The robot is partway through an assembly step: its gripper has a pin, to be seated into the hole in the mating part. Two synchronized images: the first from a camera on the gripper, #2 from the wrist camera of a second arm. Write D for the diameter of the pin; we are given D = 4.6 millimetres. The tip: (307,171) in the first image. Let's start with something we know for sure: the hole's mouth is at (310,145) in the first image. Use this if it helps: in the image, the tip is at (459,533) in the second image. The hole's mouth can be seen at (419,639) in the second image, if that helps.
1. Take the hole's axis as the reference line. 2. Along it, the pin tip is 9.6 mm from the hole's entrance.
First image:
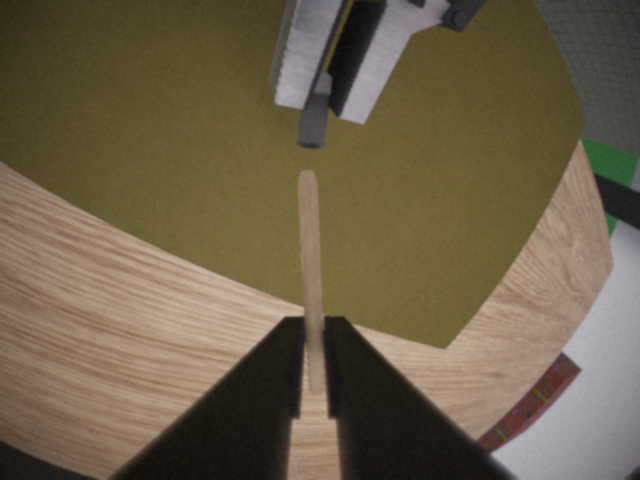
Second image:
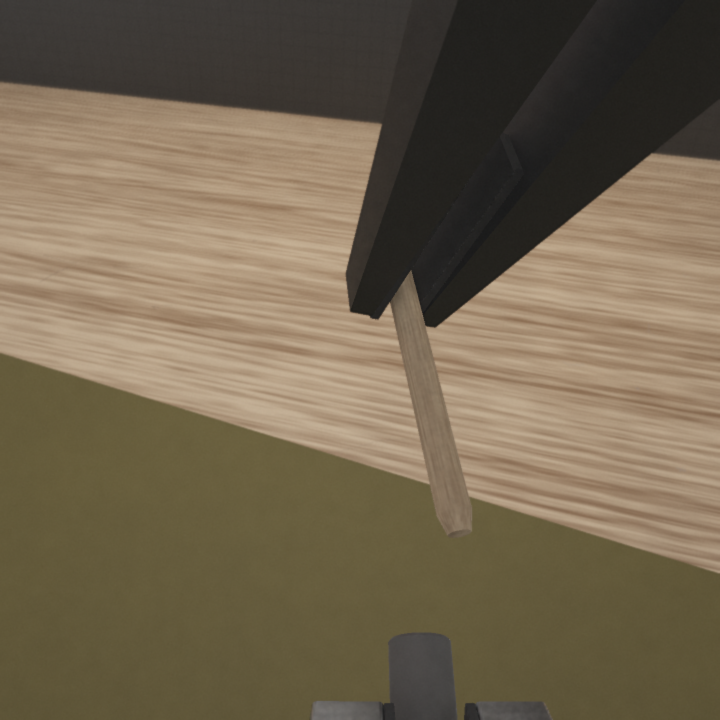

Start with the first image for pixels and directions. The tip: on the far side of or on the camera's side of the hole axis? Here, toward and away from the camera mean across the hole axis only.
Camera's side

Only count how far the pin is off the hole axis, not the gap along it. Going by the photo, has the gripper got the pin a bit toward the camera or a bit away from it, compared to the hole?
A bit toward the camera, 14 mm.

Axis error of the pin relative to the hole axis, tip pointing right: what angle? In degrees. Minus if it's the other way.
-9

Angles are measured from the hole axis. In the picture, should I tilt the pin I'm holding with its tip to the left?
No
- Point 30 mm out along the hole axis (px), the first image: (299,248)
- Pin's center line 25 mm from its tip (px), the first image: (311,274)
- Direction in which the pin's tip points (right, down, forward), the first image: [-0.04, -1.00, -0.07]
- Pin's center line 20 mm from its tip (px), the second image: (427,398)
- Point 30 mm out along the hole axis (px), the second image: (407,441)
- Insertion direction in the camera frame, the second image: [0.00, 0.80, -0.60]
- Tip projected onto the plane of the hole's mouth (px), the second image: (467,614)
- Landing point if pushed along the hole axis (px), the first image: (311,133)

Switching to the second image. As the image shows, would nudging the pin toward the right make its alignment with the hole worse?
Yes

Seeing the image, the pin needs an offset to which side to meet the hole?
The left
